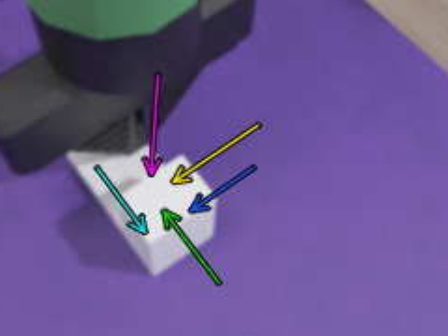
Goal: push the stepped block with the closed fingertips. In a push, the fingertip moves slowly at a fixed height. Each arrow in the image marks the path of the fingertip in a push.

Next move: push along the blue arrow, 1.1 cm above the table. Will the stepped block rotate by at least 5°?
Yes
